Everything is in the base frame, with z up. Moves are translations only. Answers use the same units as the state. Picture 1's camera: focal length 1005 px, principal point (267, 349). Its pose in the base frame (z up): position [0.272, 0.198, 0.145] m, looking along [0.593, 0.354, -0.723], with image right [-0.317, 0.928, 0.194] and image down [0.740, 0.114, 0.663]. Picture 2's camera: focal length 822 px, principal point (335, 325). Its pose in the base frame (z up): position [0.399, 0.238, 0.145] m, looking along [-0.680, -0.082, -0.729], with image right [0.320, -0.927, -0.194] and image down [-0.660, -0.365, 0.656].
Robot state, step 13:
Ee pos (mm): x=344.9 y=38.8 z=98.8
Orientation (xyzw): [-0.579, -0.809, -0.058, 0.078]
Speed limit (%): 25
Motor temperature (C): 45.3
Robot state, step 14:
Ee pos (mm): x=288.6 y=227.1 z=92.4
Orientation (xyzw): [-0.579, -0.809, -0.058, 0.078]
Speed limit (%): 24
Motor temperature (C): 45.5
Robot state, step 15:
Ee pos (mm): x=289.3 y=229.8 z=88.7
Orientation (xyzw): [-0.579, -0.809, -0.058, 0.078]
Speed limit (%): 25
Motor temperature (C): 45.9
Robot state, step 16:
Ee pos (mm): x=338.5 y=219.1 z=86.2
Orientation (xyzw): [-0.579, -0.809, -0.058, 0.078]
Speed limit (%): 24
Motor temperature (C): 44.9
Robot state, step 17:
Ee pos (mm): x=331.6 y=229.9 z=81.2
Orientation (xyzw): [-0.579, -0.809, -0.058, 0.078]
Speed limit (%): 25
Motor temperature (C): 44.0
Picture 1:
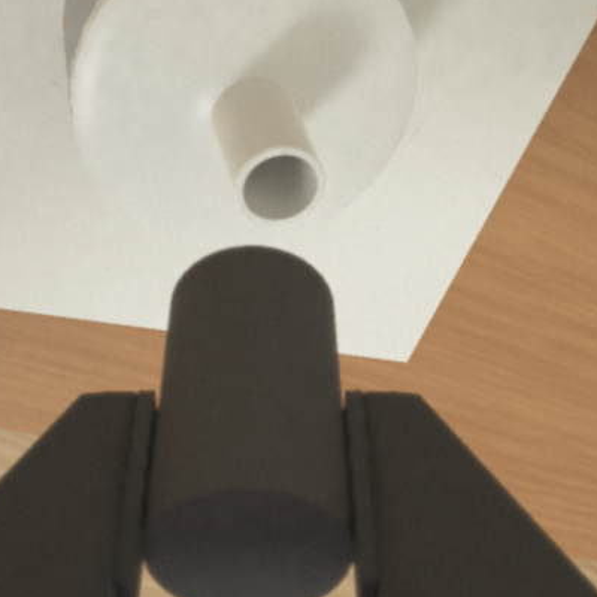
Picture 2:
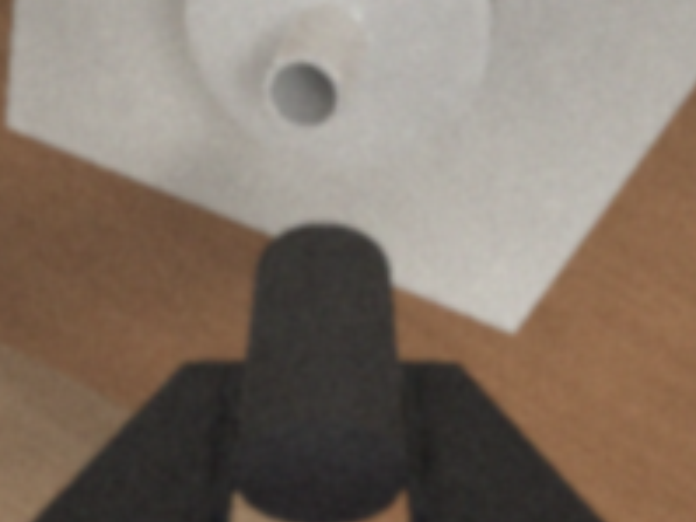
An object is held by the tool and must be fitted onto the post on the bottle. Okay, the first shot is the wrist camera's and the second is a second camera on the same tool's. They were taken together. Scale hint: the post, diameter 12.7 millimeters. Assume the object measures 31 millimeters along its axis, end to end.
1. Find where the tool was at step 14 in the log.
x=288.6 y=227.1 z=92.4
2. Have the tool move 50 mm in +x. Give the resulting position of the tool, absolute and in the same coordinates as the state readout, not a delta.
x=381.6 y=229.9 z=81.2
